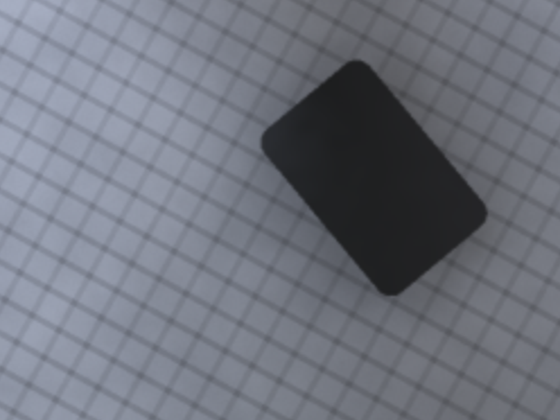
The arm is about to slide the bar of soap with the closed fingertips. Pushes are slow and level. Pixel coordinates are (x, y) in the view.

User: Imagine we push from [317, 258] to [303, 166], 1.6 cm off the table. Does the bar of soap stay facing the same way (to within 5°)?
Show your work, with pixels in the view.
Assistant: In the view, it goes mostly up.
The center of mass is at [375, 179].
The push's line passes left of the center of mass.
Pushing up, left of the center of mass, turns it clockwise.
Answer: No
